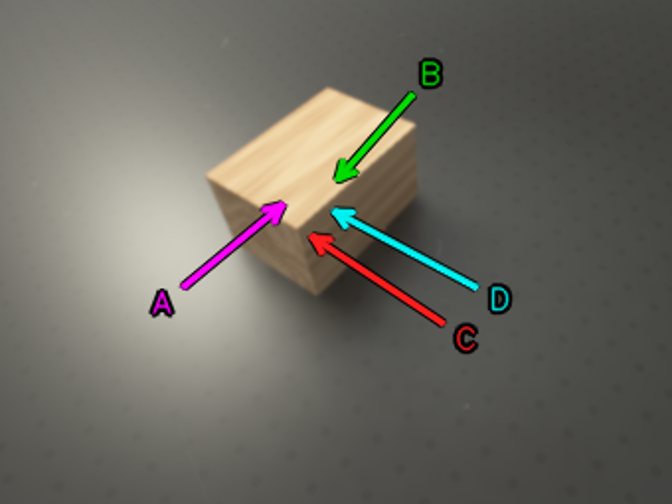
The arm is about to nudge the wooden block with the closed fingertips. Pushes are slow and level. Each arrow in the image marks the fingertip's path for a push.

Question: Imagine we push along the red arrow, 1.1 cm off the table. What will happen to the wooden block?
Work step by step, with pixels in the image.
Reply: The push goes from (442, 322) to (313, 237).
In the image, it goes mostly left.
The center of mass is at (322, 185). Projected to the push's height, it's at (325, 198).
The push's line passes below the center of mass.
Pushing left, below the center of mass, turns it clockwise.
Answer: It slides, and turns clockwise by about 25° (seen from above).
